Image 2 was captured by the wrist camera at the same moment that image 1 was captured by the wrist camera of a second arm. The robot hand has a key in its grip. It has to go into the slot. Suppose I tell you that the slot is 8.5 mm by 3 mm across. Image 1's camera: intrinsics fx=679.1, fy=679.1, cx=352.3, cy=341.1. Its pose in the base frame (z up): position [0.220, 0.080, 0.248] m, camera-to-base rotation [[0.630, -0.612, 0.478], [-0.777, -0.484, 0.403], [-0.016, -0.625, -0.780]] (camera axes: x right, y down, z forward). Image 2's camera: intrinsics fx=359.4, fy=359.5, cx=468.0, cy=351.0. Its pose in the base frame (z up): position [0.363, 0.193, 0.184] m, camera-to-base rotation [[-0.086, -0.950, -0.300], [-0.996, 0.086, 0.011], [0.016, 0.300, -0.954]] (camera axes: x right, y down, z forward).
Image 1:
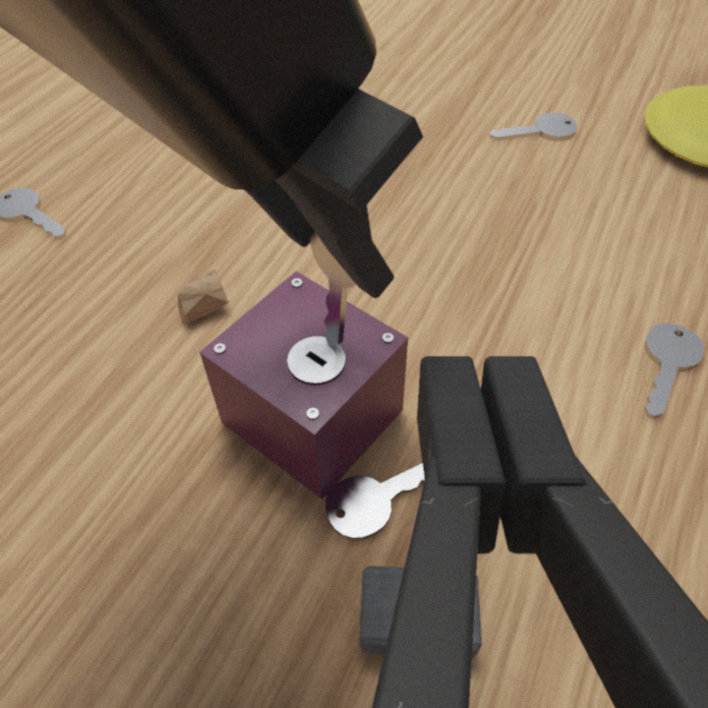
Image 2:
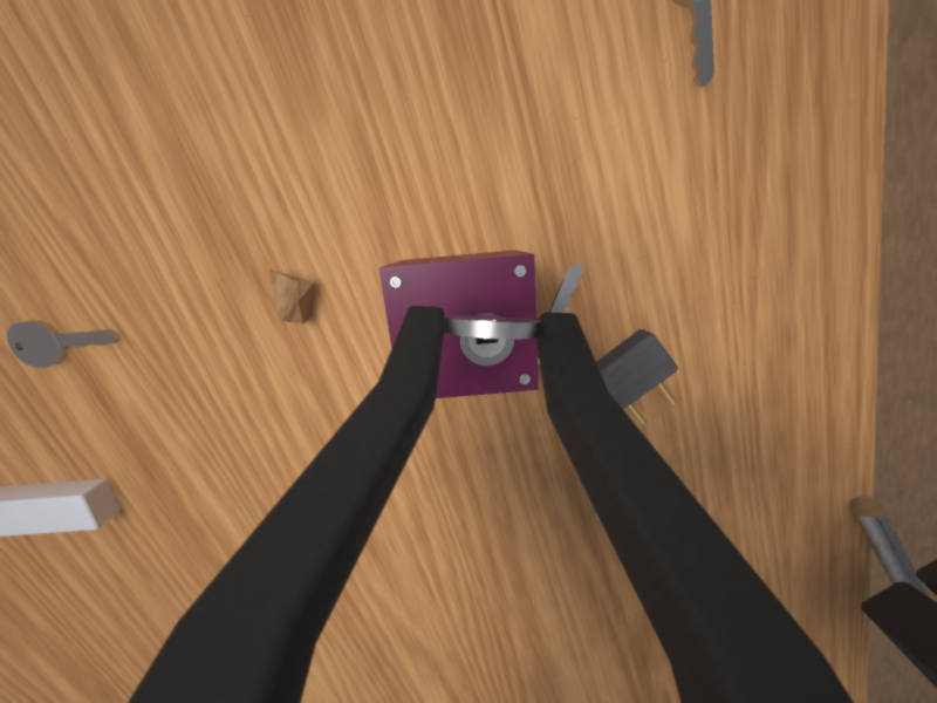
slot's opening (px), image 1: [316, 358]
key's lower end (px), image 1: [332, 343]
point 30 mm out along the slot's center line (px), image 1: [311, 303]
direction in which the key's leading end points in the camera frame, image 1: [-0.07, 0.72, 0.69]
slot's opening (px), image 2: [487, 339]
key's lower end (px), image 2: [485, 317]
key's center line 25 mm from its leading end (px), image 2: [488, 321]
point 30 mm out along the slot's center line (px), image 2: [493, 366]
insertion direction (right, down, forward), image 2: [-0.02, -0.30, 0.95]
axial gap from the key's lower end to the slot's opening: 0 mm
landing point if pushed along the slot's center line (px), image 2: [485, 317]
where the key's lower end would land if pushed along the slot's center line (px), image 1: [332, 343]
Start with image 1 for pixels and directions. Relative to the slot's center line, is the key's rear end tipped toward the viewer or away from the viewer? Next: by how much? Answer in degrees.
away, 7.2°
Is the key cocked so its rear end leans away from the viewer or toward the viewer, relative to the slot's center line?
away
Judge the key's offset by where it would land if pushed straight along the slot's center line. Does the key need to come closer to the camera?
Yes.
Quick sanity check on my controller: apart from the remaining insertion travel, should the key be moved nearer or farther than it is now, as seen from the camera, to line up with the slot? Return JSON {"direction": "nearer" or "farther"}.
{"direction": "nearer"}
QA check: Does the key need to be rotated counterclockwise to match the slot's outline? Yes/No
Yes
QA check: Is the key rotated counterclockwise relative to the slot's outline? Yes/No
No
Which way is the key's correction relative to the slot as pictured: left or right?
Left
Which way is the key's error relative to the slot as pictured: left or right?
Right
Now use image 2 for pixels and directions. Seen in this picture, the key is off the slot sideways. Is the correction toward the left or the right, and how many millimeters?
Toward the right, 1 mm
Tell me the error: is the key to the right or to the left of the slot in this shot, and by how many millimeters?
To the left, 1 millimeter
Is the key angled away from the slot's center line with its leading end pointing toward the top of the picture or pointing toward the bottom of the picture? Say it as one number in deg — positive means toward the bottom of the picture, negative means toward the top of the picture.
9.0
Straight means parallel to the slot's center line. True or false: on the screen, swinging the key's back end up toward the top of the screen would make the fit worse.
True
